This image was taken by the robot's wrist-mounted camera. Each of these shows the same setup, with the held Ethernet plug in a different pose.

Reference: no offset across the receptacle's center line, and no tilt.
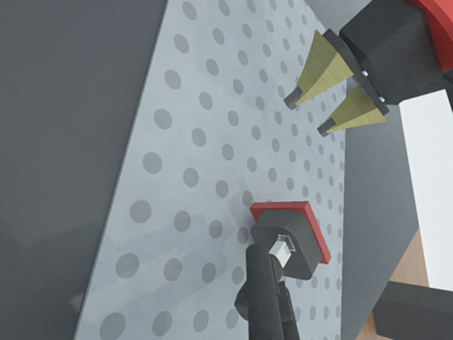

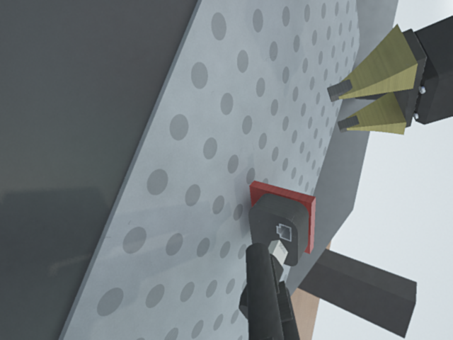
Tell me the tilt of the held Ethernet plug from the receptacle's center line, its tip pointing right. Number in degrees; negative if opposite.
-6
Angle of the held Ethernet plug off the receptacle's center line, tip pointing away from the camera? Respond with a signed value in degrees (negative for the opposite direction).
5
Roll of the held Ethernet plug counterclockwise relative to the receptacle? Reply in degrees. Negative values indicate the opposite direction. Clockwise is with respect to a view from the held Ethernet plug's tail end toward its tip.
31
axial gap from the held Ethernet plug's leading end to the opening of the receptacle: 9.0 mm

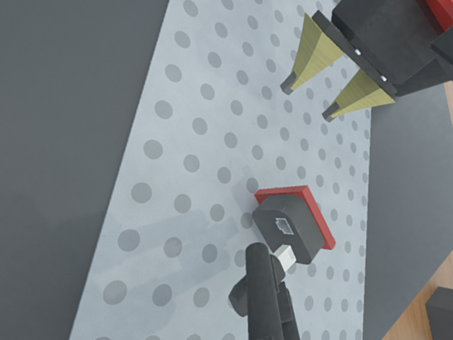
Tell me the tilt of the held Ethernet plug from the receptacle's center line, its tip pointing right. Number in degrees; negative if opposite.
6
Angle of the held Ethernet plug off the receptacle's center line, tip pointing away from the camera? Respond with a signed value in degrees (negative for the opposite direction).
4
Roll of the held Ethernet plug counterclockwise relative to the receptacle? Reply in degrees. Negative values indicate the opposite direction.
1
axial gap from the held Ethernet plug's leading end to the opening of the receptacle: 11.3 mm

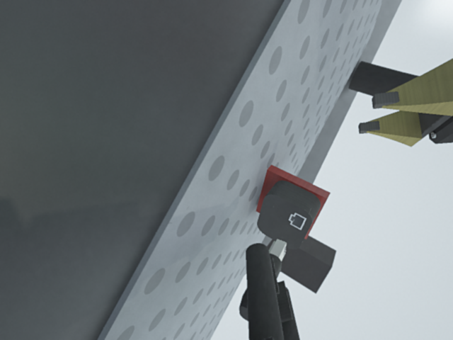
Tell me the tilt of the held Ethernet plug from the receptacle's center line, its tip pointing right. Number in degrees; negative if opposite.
-3
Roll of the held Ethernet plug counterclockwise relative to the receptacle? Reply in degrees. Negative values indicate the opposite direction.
11
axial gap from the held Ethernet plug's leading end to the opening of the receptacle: 26.9 mm

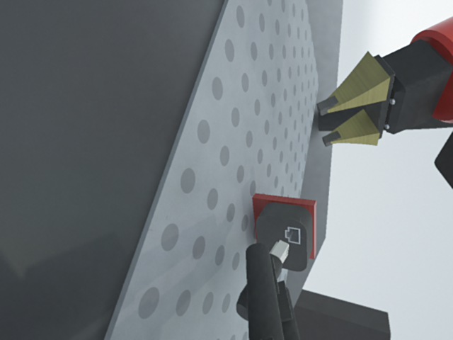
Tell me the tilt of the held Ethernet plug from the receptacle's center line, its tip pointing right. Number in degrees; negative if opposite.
7
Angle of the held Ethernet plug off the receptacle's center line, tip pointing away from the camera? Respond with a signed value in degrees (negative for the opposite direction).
-10
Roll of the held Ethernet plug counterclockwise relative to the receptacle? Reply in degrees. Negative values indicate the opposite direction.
-10
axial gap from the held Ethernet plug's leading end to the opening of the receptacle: 19.3 mm
